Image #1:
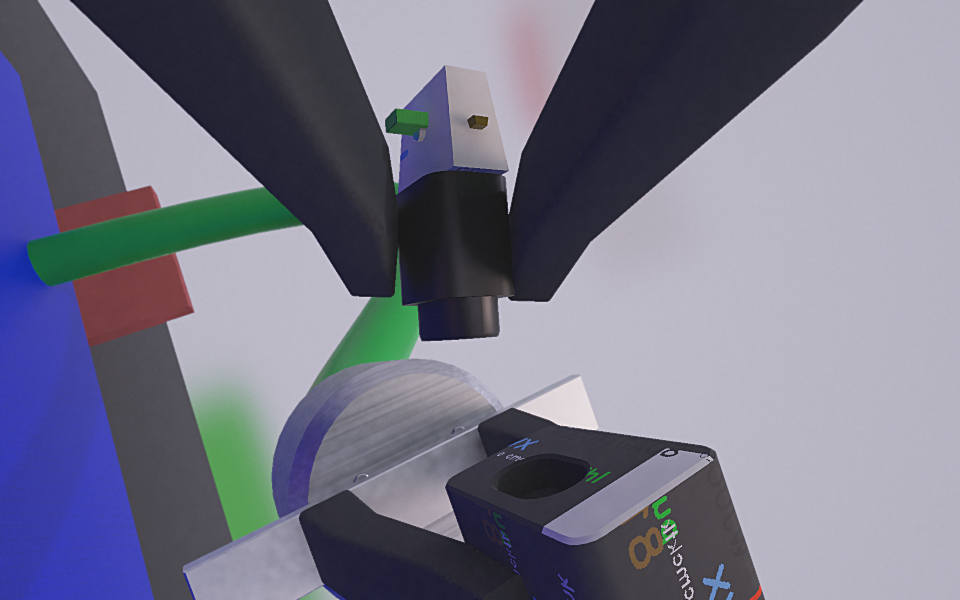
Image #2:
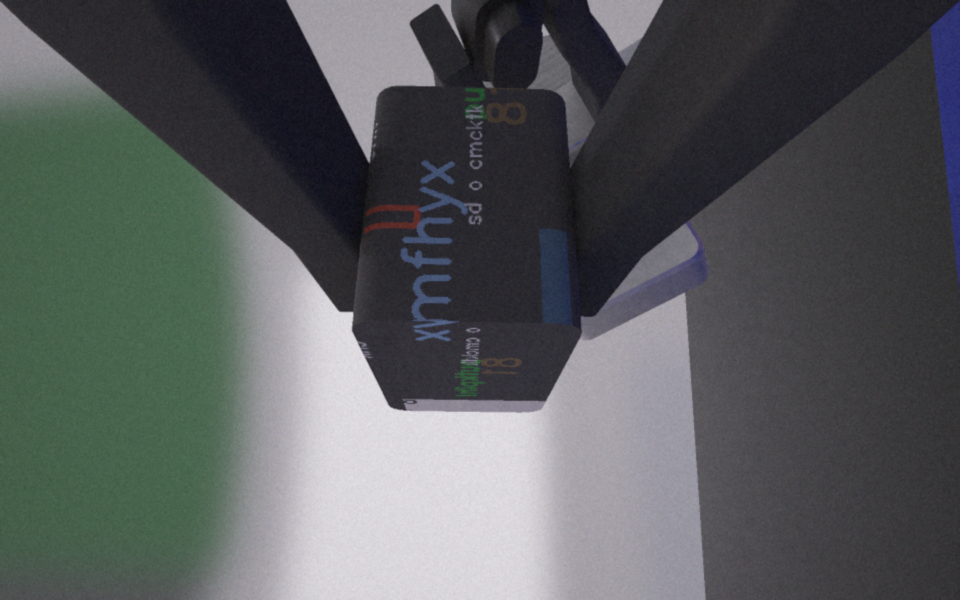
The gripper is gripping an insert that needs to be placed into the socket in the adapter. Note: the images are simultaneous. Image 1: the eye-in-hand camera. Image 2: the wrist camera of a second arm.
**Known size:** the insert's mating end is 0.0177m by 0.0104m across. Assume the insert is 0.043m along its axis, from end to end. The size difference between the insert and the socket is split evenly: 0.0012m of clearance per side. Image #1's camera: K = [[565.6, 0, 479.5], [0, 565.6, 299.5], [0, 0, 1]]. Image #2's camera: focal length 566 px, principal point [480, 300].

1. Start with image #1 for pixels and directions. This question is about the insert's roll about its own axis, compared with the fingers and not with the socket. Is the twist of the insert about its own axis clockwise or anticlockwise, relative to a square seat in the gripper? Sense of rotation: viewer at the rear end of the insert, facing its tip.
anticlockwise

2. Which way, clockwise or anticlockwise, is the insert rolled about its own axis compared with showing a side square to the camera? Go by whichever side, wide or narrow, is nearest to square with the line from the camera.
anticlockwise

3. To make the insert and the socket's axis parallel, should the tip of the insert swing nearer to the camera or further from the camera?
further

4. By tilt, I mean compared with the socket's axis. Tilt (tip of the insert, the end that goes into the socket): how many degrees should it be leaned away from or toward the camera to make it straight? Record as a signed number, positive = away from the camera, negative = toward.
5°

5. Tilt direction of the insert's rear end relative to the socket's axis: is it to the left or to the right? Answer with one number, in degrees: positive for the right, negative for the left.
+15

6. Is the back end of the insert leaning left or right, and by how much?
Right, 15°

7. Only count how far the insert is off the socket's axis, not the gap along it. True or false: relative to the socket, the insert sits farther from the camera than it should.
False

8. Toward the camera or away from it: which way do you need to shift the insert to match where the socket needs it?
Away

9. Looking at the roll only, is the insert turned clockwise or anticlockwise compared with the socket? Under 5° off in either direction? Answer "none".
none
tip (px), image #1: [458, 339]
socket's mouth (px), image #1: [538, 474]
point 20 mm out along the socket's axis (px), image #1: [500, 367]
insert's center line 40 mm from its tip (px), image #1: [442, 107]
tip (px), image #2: [517, 62]
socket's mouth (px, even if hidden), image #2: [489, 171]
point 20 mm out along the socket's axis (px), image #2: [489, 89]
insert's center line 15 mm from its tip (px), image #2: [496, 14]
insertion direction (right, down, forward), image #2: [-0.01, 0.91, -0.41]
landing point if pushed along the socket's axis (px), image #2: [520, 172]
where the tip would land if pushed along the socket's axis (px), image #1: [511, 489]

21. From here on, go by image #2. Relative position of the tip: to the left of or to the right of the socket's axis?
right

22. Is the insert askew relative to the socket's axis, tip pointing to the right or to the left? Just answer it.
right

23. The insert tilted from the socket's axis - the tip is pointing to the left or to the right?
right
